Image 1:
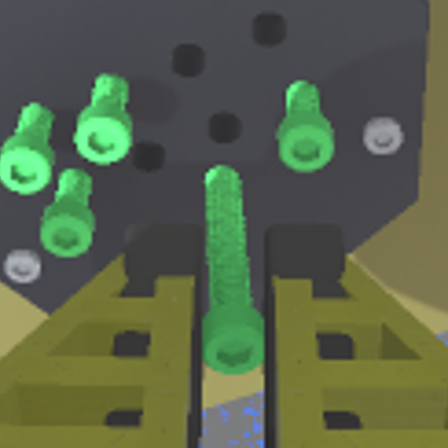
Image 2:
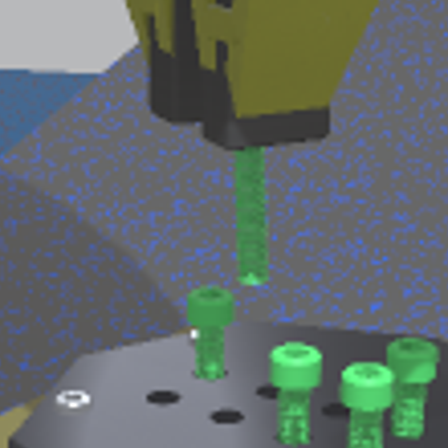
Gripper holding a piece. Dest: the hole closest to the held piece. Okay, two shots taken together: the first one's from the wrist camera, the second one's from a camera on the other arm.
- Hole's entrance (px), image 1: (224, 128)
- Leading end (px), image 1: (222, 180)
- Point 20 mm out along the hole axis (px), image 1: (221, 225)
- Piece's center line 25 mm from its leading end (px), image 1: (232, 325)
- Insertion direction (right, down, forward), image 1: [0.00, -0.62, 0.78]
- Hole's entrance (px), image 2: (272, 391)
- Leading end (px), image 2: (253, 279)
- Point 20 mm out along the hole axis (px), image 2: (275, 245)
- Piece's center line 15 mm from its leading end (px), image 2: (249, 161)
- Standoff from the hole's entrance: 16.0 mm
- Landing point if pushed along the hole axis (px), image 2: (251, 396)
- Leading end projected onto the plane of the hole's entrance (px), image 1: (223, 105)

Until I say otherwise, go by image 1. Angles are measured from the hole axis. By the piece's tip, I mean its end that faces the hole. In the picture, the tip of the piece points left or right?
left

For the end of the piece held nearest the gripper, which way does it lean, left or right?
right

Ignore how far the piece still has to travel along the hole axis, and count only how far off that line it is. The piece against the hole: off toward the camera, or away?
toward the camera

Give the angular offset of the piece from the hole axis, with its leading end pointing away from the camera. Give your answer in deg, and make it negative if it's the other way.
1
